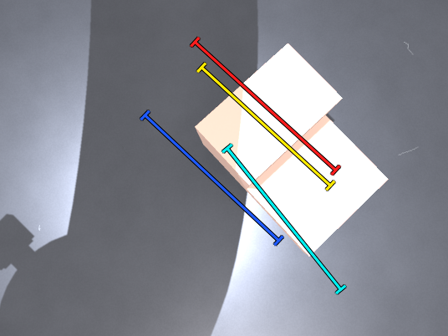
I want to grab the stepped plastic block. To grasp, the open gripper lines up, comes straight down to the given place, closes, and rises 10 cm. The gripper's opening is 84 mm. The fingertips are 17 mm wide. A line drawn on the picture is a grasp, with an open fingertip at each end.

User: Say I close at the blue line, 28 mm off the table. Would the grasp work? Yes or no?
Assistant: No
